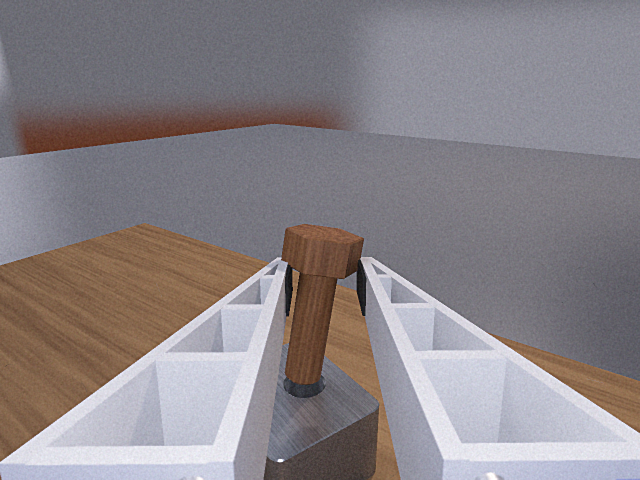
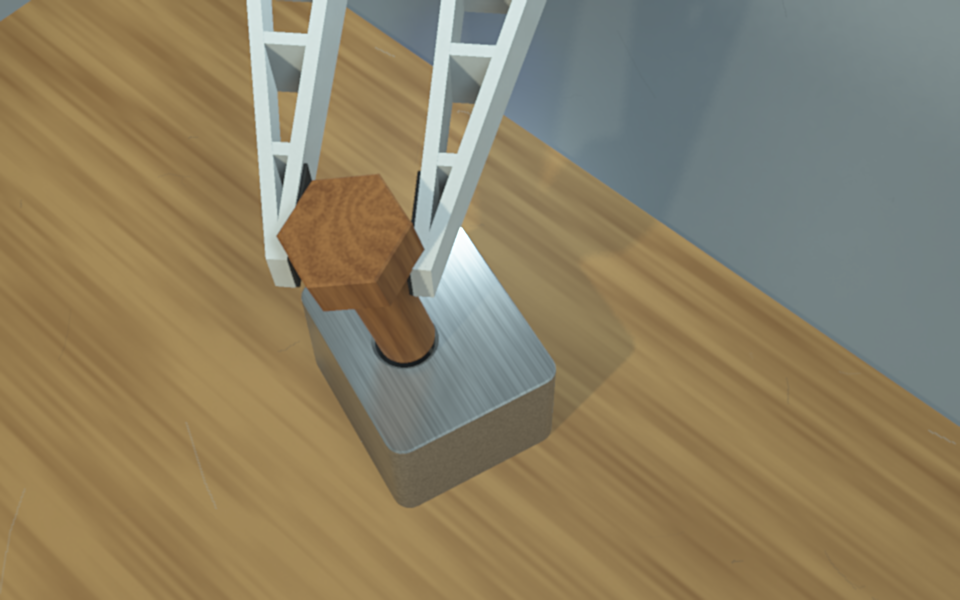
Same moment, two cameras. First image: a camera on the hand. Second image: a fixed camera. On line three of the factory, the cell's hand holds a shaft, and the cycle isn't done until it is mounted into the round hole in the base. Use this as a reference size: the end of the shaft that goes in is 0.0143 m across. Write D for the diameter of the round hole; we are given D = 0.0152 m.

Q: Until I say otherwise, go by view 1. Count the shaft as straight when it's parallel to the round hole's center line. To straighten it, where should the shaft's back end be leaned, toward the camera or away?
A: It should be leaned toward the camera.

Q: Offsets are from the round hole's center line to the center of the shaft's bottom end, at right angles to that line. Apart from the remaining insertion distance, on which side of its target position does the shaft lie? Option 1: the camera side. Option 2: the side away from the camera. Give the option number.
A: 2

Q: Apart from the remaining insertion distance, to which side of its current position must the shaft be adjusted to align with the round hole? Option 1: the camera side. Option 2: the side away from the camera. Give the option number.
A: 1

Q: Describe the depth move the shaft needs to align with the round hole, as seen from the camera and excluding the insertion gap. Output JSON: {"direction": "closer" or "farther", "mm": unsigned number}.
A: {"direction": "closer", "mm": 1}

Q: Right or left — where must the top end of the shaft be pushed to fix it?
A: It must be pushed to the left.

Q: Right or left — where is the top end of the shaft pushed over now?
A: It is pushed over to the right.

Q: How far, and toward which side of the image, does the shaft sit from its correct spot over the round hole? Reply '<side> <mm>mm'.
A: left 1mm
